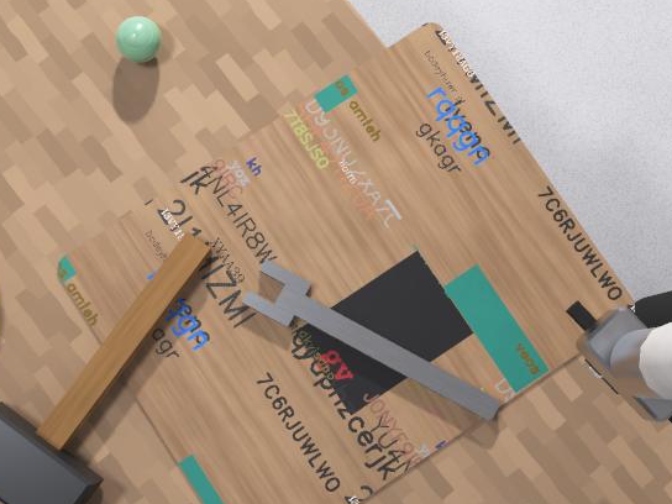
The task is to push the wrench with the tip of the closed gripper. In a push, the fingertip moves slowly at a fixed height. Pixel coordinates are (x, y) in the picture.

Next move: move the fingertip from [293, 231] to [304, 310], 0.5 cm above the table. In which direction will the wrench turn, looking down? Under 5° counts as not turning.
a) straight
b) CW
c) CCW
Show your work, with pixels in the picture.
In the picture, it goes mostly down.
The center of mass is at [362, 339].
The push's line passes left of the center of mass.
Pushing down, left of the center of mass, turns it counterclockwise.
Answer: c
